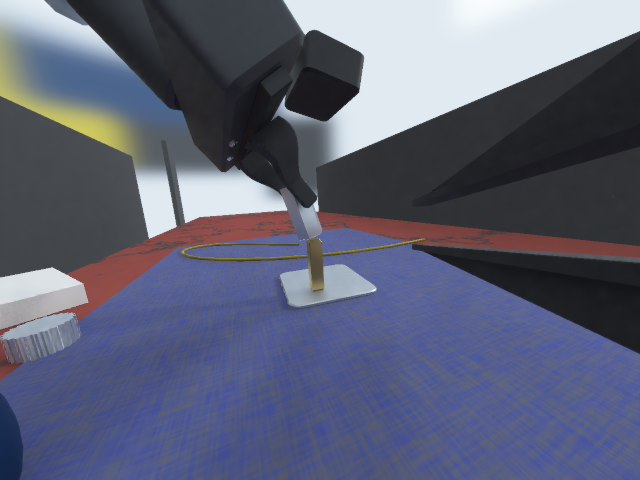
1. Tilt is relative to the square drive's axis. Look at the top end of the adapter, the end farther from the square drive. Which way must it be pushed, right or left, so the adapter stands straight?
Right

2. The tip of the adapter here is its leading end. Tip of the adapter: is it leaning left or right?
Right.

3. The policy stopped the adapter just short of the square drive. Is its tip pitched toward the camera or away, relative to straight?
Its tip is pitched away from the camera.

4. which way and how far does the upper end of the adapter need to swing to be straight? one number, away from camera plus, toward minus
+5°

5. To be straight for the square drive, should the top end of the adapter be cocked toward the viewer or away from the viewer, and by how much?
Away from the viewer, 5°

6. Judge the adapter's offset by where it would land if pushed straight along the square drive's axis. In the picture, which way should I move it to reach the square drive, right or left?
right
